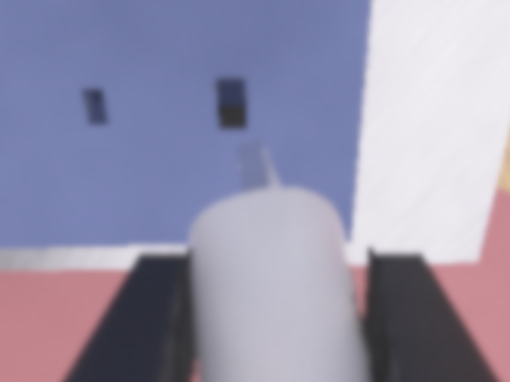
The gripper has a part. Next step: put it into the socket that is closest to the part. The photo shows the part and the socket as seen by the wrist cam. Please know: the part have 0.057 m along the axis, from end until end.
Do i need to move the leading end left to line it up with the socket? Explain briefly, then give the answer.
Leading end at [258, 163], socket at [231, 104]
Gap along the axis ≈ 10.0 mm
Pushed straight in, it lands at [257, 103]
Its miss has a component of 25.4 px right
Scale that way ≈ 8.59 px/mm
Offset = 25.4 / 8.59 = 3.0 mm
So: yes
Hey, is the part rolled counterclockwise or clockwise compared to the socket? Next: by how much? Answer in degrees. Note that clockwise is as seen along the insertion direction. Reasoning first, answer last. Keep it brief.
Across its leading end, its midline runs from [245, 166] to [270, 160]
Matched to the socket, that would run from [244, 164] to [271, 162]
So it's rolled about 15° counterclockwise
So: 15° counterclockwise
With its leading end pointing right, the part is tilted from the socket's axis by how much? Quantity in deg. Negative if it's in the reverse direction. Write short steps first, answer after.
Leading end at [258, 163]
20 mm back along its center line: [276, 312]
If it were straight, that would be at [260, 306]
The difference has a component of 16.4 px right
At about 10.16 px/mm, that's 16.4 / 10.16 = 1.6 mm
Its rear end leans asin(1.6 / 20) = 5° that way, so its leading end points left
So: -5
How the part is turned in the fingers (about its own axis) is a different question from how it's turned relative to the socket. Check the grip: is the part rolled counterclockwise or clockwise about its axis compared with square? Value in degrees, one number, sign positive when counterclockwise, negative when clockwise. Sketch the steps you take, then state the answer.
Across its leading end, its midline runs from [245, 166] to [270, 160]
Square in the fingers, that would run from [244, 164] to [271, 162]
So it's rolled about 14° counterclockwise
So: 14
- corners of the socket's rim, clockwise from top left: [215, 78], [245, 77], [247, 129], [218, 130]
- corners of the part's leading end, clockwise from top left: [236, 144], [262, 138], [279, 180], [254, 187]
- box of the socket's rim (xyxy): [215, 77, 247, 130]
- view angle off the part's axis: 47°
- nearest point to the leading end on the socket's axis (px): [231, 164]
